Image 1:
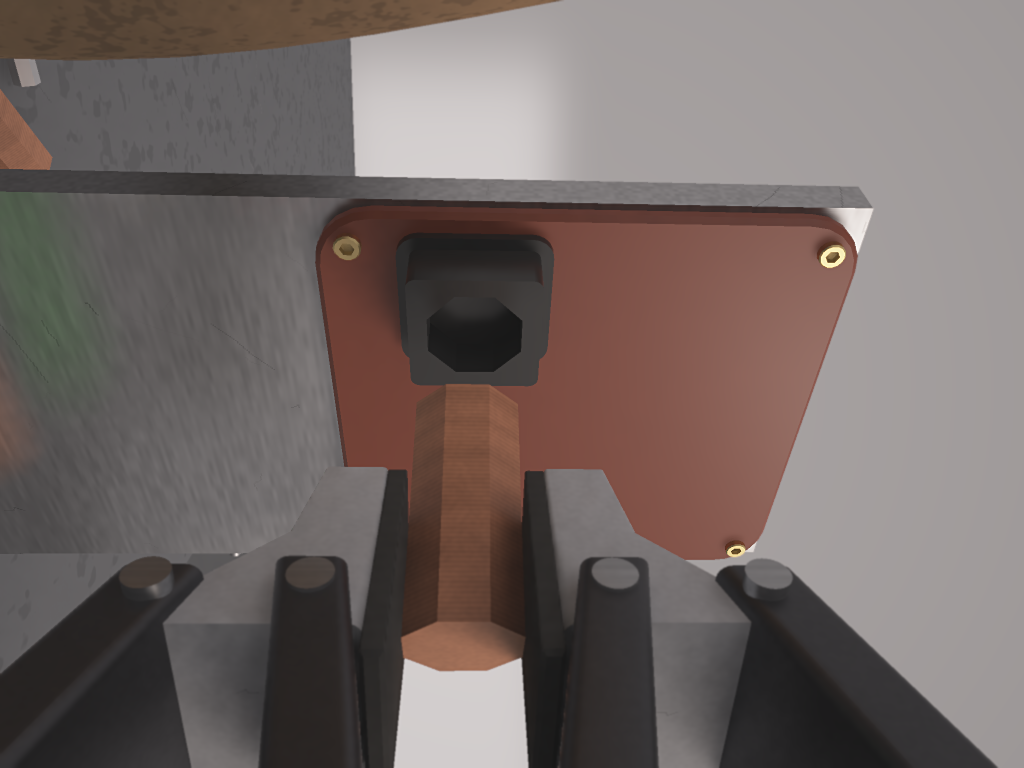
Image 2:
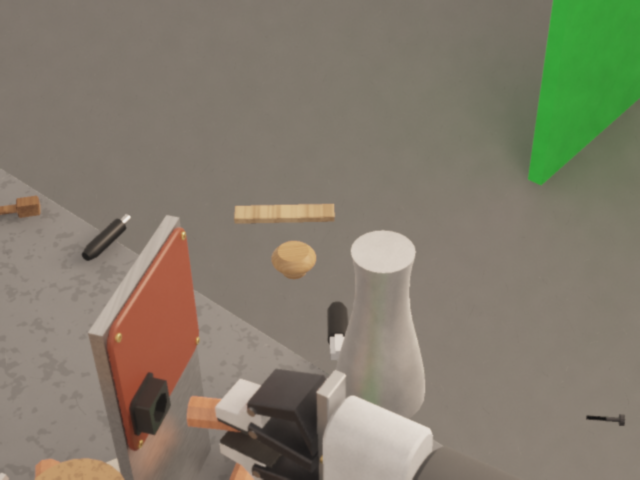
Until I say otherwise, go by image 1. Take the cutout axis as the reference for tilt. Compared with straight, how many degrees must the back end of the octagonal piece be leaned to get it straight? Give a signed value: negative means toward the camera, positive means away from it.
-9°
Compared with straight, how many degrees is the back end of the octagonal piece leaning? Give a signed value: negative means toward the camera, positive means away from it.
+9°
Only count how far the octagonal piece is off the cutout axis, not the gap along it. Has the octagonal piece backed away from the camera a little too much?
Yes
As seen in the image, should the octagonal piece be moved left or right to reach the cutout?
Right
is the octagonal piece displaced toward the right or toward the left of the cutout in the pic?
toward the left
